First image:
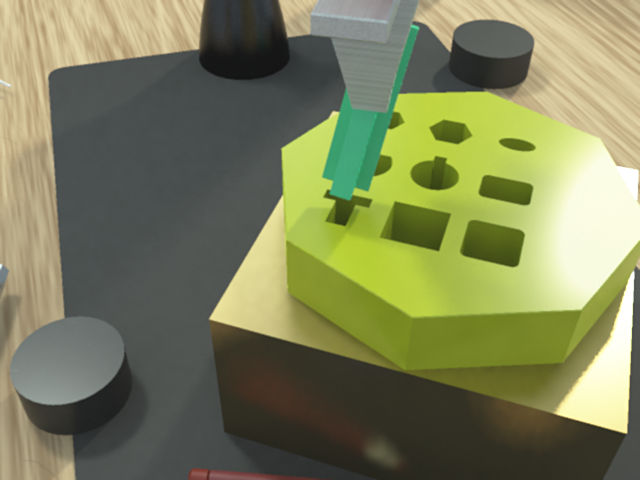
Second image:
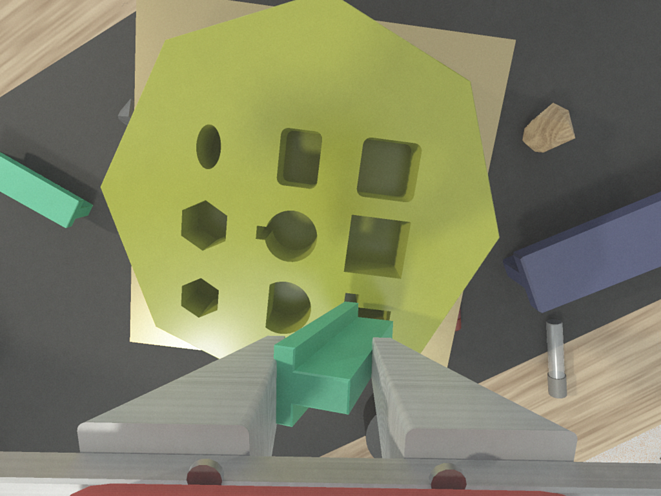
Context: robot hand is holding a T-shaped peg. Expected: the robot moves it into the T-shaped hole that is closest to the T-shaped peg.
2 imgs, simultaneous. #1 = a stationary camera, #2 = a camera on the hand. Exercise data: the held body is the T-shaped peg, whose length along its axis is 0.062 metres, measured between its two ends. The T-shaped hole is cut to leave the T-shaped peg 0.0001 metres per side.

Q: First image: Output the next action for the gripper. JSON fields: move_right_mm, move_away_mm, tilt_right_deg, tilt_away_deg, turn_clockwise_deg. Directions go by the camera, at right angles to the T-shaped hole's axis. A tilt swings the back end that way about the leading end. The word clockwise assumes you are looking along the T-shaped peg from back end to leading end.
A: {"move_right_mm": 0.1, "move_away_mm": 0.0, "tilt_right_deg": -13, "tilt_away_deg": -16, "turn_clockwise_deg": 6}
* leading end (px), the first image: [343, 188]
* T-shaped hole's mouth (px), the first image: [342, 208]
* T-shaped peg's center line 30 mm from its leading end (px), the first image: [365, 112]
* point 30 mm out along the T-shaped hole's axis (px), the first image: [345, 143]
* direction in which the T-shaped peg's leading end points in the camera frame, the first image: [-0.24, 0.86, 0.45]
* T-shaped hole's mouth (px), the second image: [365, 318]
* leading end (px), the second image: [367, 328]
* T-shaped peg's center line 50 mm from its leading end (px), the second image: [325, 373]
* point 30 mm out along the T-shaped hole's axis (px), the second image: [373, 355]
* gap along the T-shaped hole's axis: 9.7 mm
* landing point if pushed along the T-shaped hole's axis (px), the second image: [365, 318]
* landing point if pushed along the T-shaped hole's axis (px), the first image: [342, 208]

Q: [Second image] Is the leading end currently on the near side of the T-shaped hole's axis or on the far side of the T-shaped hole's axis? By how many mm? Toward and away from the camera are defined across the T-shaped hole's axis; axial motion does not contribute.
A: far side, 0.1 mm

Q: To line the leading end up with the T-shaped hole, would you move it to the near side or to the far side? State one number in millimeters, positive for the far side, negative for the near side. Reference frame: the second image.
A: -0.1

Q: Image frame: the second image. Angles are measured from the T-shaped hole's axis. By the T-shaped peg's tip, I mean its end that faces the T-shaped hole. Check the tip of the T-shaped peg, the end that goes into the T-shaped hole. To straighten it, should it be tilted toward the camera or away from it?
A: Toward the camera
